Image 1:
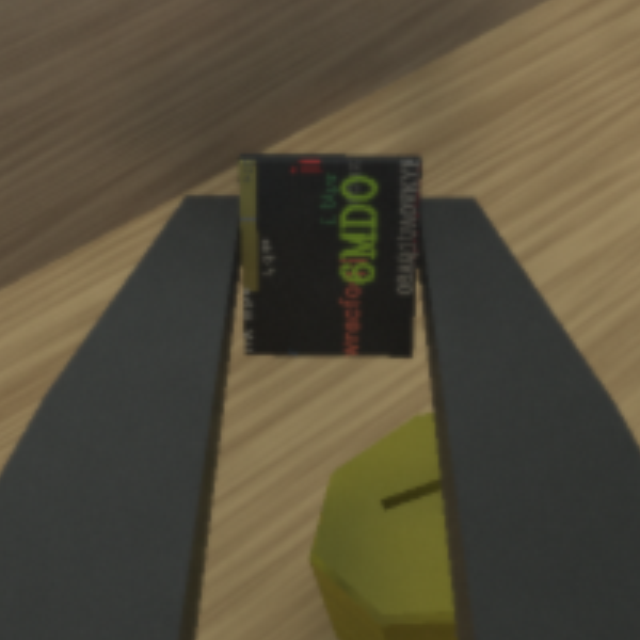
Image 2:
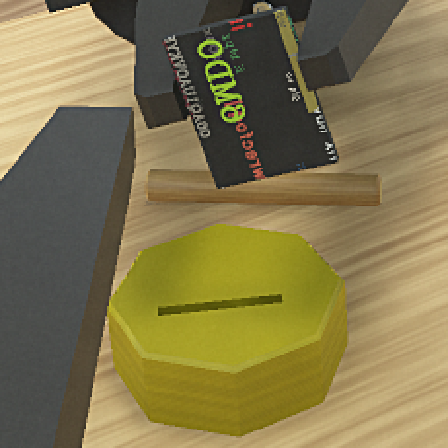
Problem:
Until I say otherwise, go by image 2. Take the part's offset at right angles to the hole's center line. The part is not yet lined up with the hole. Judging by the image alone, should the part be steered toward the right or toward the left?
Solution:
Toward the left
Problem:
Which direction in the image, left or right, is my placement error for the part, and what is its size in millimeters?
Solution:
Right, 13.0 mm
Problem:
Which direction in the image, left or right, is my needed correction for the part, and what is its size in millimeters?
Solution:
Left, 13.0 mm
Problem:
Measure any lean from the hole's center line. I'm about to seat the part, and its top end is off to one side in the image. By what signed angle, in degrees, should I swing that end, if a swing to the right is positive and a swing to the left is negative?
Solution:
14°
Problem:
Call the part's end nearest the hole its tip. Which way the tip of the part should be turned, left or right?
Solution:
It should be turned to the left.
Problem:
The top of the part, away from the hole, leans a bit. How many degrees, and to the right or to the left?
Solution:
14° to the left
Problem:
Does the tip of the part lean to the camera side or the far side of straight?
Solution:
It leans to the camera side, by 8°.
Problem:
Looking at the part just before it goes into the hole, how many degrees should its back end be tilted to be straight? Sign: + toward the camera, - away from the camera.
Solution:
+8°
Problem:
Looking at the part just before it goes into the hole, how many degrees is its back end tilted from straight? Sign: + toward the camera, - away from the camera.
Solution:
-8°
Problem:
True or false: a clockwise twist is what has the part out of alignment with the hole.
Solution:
True
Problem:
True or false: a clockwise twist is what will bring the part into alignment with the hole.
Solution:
False
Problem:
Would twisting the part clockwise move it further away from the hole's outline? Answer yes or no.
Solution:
Yes
